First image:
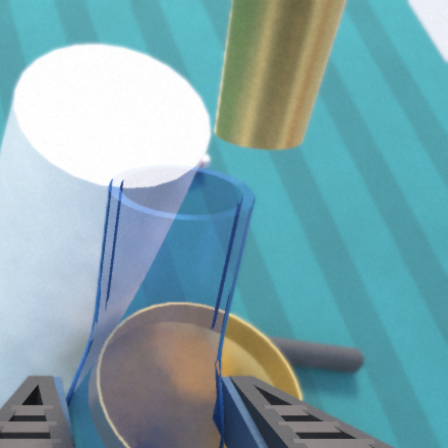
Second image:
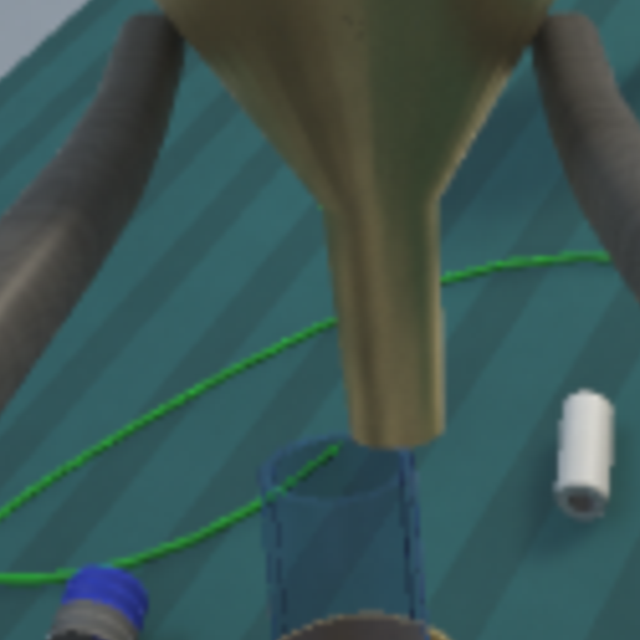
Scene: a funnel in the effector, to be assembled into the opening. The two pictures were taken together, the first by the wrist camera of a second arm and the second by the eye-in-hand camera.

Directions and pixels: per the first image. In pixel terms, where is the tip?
(258, 134)
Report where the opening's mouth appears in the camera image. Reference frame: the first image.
(180, 190)
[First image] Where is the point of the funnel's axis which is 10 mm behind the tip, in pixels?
(277, 45)
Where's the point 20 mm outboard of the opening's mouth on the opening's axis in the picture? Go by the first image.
(210, 11)
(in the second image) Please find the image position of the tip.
(396, 428)
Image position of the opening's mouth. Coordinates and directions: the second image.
(337, 466)
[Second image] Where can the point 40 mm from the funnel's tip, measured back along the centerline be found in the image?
(369, 55)
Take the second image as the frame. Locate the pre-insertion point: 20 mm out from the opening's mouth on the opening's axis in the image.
(323, 287)
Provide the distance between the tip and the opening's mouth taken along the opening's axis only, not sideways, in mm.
6.2 mm
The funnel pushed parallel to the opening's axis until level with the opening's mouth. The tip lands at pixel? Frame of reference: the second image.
(401, 484)
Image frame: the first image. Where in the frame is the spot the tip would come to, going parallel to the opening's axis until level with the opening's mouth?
(247, 184)
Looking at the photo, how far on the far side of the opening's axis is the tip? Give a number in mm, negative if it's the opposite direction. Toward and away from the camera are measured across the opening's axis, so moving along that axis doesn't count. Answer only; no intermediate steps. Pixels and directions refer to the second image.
-5.5
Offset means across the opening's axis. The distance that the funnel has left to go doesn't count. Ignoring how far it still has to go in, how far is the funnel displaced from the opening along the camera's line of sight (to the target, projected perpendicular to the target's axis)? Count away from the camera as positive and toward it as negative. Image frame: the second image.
-5.5 mm
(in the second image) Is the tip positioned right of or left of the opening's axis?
right
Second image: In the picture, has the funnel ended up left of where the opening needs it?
No
